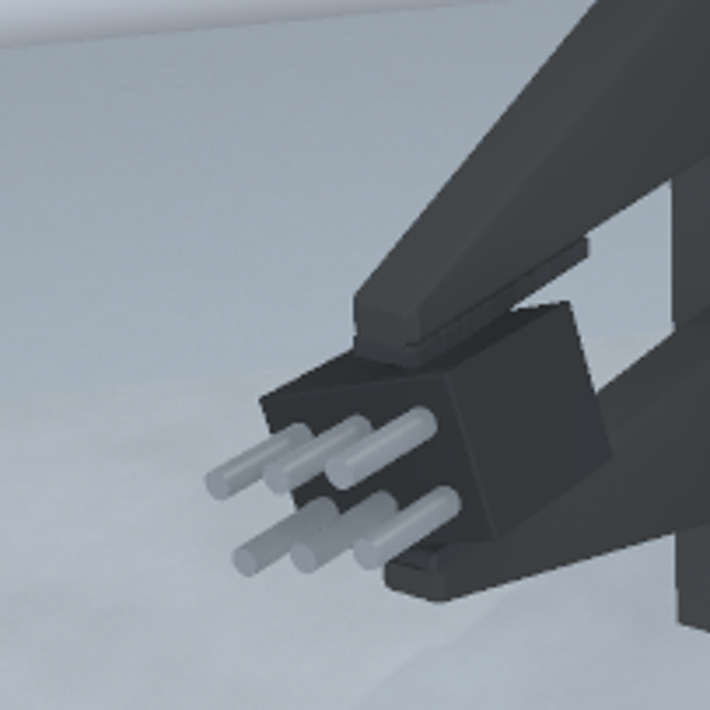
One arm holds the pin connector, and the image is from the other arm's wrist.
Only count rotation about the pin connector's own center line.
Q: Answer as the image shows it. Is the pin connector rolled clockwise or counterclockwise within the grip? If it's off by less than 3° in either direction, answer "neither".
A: counterclockwise
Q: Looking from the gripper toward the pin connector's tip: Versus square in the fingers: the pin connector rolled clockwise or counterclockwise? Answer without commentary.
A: clockwise
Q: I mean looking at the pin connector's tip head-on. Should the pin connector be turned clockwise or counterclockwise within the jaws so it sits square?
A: clockwise
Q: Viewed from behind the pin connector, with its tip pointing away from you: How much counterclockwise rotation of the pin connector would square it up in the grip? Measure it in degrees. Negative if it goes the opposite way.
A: 17.4
